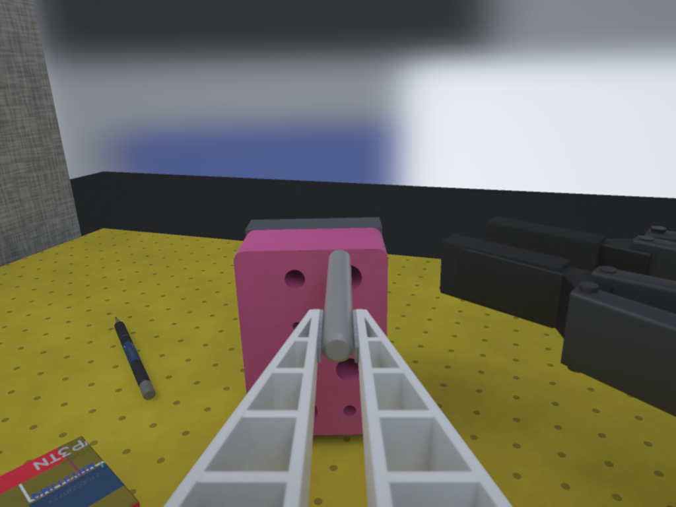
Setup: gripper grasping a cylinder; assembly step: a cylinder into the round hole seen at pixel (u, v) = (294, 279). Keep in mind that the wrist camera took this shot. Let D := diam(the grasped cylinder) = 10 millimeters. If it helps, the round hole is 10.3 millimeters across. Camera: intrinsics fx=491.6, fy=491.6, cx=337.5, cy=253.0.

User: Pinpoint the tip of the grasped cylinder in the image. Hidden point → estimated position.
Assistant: (339, 259)
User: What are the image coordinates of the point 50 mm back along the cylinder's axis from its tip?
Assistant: (338, 306)
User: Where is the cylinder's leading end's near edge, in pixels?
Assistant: (340, 251)
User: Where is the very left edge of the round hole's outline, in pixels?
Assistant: (284, 278)
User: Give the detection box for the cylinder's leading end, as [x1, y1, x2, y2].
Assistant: [332, 251, 347, 266]
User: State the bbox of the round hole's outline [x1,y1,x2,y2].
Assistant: [284, 269, 304, 288]
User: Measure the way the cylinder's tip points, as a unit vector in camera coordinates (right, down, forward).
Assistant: [0.01, -0.33, 0.94]
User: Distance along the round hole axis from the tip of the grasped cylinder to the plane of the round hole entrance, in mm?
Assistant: 19.2 mm
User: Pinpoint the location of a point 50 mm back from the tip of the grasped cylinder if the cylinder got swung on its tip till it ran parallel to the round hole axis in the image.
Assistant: (340, 307)
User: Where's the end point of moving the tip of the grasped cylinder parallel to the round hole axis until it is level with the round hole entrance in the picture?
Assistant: (339, 245)
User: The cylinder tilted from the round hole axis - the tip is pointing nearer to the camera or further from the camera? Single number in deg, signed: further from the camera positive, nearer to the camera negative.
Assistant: 0
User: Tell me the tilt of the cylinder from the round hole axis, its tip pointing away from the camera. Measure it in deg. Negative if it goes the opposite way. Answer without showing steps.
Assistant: 0
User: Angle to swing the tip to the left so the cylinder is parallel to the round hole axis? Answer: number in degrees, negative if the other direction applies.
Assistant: 1
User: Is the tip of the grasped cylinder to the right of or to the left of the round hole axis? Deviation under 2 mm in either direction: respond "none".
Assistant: Right
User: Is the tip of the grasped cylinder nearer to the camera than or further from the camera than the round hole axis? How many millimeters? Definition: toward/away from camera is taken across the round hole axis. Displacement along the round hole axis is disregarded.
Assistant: Nearer, 20.5 mm
